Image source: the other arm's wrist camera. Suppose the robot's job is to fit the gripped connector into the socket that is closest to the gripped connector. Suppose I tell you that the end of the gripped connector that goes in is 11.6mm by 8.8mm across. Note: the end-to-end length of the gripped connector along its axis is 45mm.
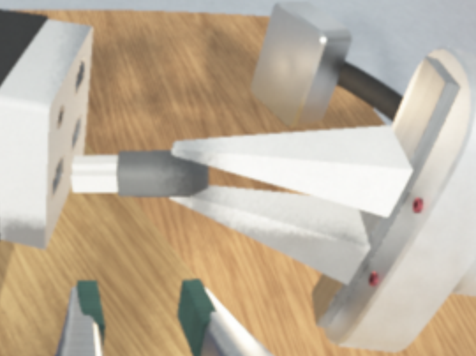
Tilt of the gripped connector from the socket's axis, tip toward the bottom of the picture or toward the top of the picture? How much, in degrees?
11° down

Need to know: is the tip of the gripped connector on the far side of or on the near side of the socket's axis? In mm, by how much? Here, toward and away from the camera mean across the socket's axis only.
Can't tell exactly from this view: somewhere between 7.0 mm to the near side and 7.0 mm to the far side. A closer look or another angle would help.

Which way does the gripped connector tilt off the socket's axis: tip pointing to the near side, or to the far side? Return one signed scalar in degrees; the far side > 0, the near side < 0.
2

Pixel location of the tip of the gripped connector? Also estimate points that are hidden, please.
(74, 173)

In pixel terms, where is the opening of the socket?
(57, 177)

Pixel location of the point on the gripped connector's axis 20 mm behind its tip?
(133, 173)

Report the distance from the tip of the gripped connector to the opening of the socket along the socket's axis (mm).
4.8

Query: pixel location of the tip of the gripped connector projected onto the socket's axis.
(71, 180)
